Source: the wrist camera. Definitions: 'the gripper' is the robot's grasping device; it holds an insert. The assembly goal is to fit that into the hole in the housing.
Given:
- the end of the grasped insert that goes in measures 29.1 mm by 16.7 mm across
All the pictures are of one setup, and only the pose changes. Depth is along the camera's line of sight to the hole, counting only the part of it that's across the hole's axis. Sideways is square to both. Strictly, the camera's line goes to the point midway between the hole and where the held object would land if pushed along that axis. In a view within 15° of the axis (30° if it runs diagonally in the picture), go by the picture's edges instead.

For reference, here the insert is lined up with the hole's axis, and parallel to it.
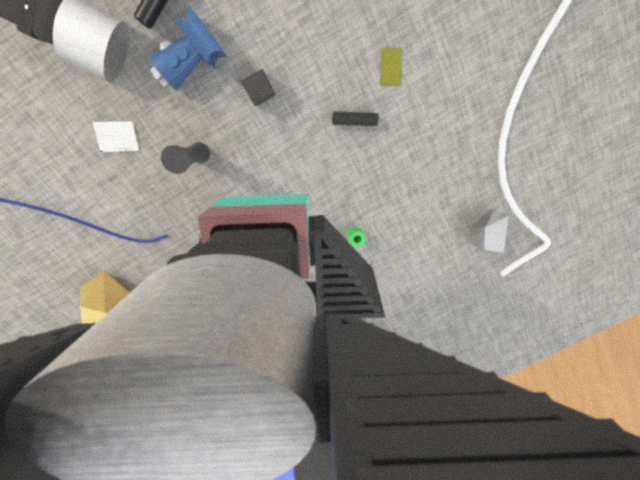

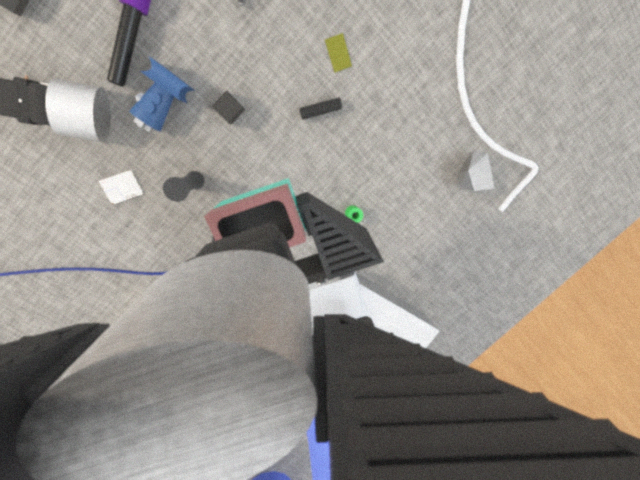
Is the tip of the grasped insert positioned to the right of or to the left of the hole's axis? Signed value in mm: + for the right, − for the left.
0.4

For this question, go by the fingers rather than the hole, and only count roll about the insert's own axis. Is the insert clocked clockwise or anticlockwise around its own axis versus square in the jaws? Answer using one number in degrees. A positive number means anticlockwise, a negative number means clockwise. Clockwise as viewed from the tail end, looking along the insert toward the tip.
16

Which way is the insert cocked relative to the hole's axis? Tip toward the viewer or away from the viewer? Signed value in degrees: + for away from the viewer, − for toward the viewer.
0

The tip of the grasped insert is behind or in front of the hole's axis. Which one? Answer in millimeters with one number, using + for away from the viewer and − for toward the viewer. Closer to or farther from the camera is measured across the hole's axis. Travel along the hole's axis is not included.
0.4
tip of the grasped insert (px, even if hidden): (247, 252)
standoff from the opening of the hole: 27.6 mm

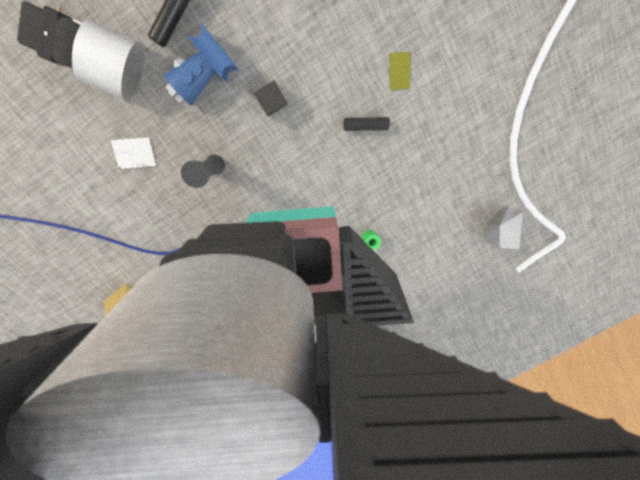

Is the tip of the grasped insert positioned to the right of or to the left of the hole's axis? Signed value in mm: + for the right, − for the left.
-17.7

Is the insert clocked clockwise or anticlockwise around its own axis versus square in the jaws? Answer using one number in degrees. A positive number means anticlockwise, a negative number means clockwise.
0

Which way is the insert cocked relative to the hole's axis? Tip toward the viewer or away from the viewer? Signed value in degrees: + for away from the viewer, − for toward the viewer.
-2

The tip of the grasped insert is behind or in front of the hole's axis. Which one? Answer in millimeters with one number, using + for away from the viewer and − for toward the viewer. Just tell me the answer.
-3.8
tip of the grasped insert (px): (248, 242)
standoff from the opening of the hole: 2.8 mm

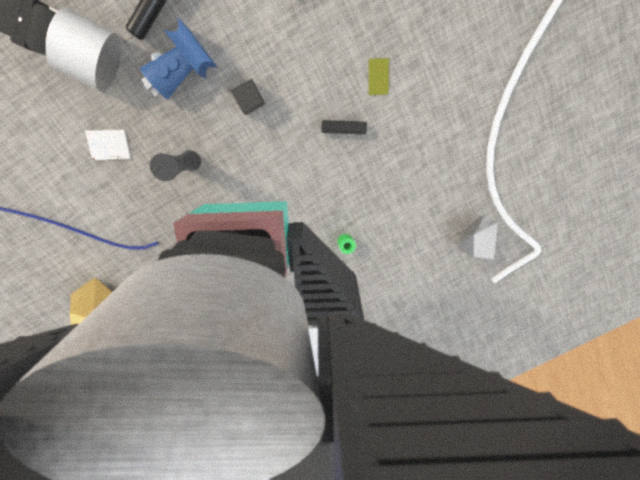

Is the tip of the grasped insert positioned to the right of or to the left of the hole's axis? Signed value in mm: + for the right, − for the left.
2.2

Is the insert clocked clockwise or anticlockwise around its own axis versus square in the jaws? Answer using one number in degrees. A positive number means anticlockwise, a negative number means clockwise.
-12

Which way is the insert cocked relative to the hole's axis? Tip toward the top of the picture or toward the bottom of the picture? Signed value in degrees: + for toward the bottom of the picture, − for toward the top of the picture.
0

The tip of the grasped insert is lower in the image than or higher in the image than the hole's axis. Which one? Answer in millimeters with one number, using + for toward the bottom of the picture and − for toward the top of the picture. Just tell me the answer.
-1.2
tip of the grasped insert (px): (234, 254)
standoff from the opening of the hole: 2.0 mm
